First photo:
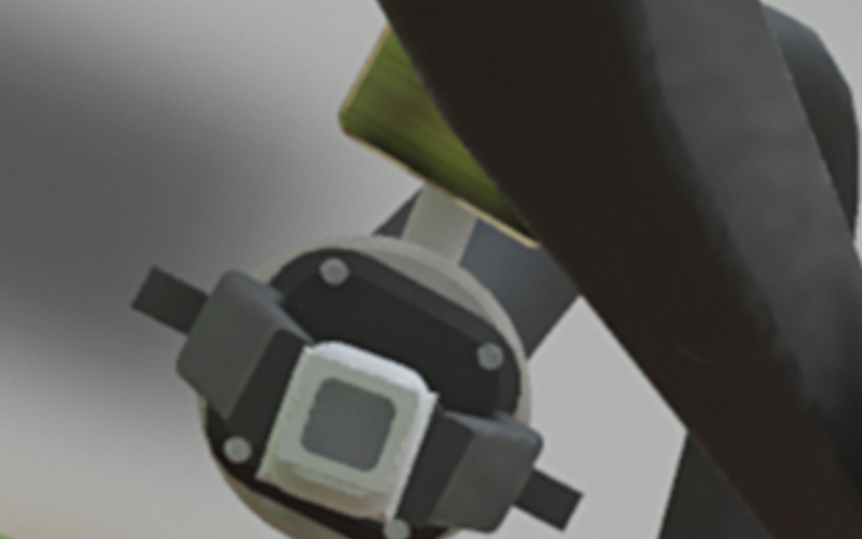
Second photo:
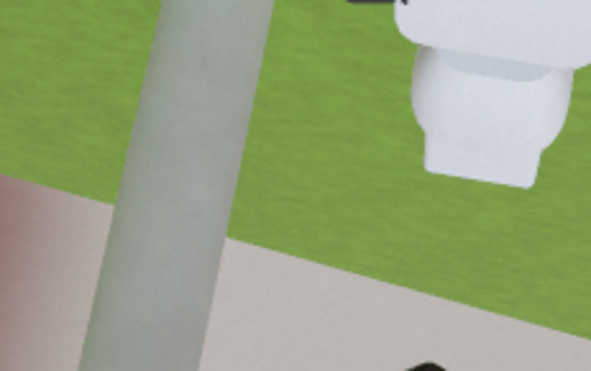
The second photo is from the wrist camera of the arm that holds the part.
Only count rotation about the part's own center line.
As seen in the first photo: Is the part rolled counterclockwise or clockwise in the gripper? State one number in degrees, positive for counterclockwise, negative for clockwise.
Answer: 8
